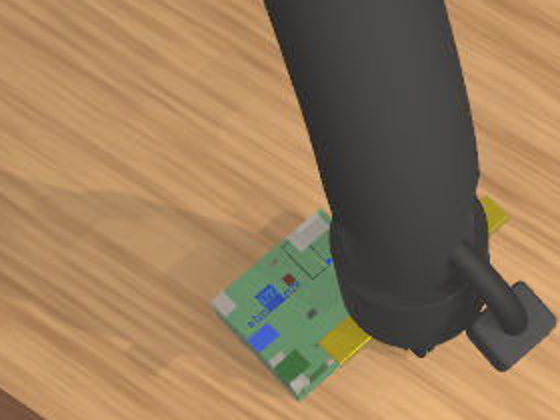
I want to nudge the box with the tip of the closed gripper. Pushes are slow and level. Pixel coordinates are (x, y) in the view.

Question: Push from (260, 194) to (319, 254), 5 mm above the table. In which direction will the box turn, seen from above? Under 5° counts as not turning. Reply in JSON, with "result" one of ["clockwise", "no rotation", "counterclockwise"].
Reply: {"result": "clockwise"}
